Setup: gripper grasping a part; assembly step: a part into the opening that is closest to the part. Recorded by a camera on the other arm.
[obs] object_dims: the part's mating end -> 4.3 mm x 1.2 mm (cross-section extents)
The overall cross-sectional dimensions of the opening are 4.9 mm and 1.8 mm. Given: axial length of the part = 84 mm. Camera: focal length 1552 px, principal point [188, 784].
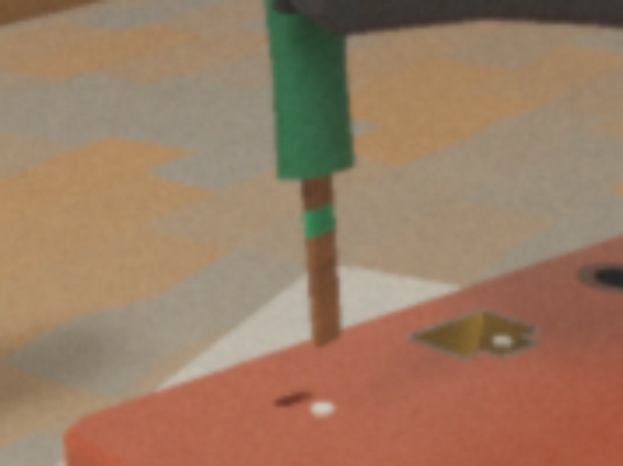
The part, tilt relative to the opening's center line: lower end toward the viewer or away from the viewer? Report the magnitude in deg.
toward, 7.2°
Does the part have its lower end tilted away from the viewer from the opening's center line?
no
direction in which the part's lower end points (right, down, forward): [0.11, 0.87, 0.48]
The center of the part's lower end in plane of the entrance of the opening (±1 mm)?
no
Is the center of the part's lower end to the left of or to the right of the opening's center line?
right
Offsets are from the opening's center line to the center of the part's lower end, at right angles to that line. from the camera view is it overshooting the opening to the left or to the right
to the right
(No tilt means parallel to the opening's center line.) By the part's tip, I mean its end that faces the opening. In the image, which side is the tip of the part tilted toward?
Right
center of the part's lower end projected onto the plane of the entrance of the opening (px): [322, 407]
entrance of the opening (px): [294, 398]
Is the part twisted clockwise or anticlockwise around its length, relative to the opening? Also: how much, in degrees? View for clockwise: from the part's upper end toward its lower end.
Unclear from this view: somewhere between 6.0° anticlockwise and 41.0° anticlockwise. I'd look again from closer, or from another side.
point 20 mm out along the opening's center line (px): [309, 180]
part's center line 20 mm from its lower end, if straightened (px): [346, 109]
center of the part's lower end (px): [327, 341]
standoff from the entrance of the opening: 6 mm
